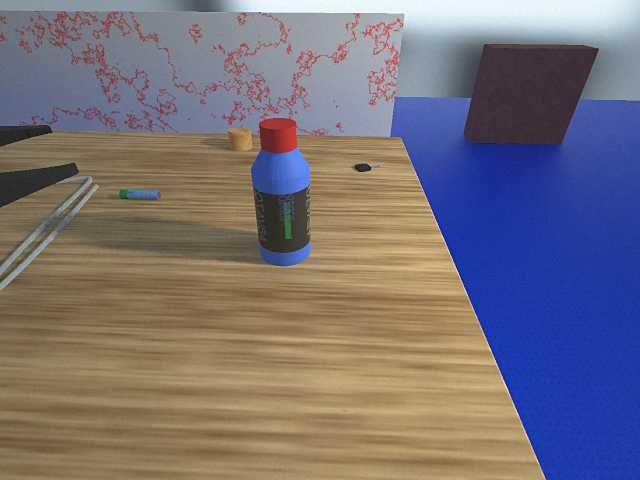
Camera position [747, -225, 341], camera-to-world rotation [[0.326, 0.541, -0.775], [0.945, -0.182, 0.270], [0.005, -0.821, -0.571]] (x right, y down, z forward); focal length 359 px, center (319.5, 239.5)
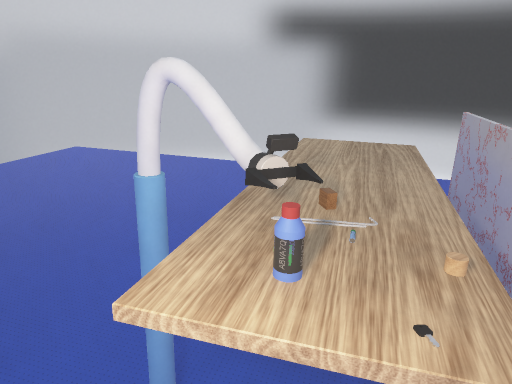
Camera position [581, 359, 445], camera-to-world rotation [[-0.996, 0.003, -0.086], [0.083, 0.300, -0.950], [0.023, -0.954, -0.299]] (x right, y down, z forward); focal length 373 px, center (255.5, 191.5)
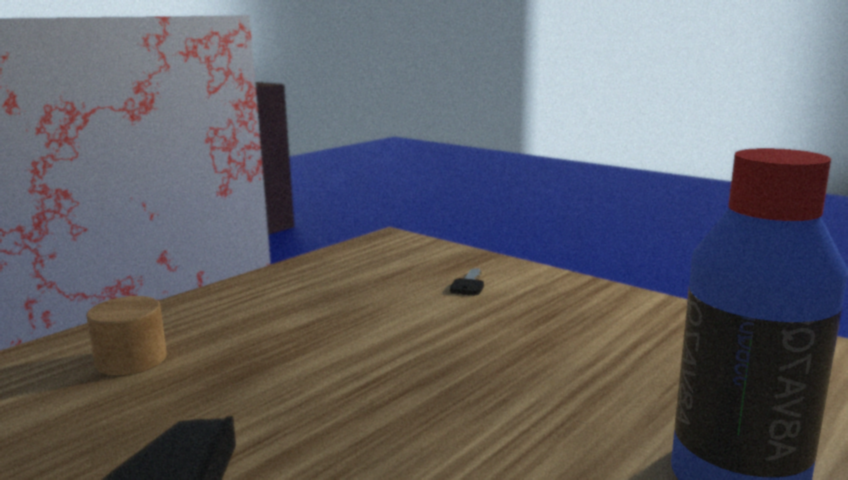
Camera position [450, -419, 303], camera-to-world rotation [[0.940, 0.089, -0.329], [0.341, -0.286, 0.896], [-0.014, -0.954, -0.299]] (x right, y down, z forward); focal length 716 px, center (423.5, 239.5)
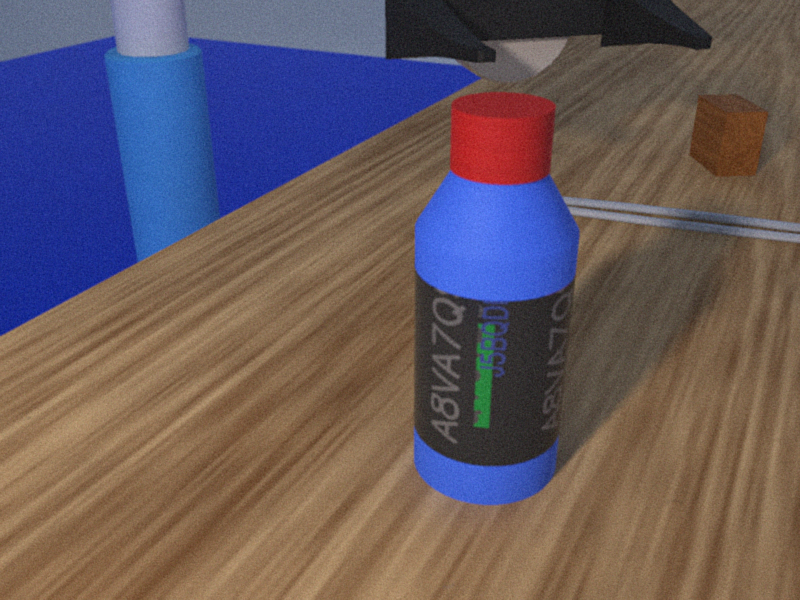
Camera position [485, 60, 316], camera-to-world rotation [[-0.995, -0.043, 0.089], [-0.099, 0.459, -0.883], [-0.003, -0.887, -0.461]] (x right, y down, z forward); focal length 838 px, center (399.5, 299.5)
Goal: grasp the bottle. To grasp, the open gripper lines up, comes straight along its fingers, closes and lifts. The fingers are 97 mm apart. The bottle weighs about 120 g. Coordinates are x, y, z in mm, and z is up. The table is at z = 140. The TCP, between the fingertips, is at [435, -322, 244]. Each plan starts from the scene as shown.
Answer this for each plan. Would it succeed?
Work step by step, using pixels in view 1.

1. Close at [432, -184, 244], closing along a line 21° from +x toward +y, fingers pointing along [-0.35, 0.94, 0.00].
Open fingertips: [219, 114] and [276, 142]
Their height above the table: 104 mm
Way in: a finger hits the bottle at [263, 143].
Answer: No

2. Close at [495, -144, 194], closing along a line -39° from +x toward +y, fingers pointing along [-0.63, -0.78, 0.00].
Open fingertips: [288, 234] and [331, 180]
Their height above the table: 54 mm
Way in: clear.
Between the pads: nothing. They close 3 mm short of it.
Answer: No

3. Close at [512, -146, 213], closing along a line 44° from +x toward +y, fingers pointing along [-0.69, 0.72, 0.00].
Open fingertips: [264, 179] and [377, 207]
Their height above the table: 73 mm
Way in: a finger hits the bottle at [255, 183].
Answer: No
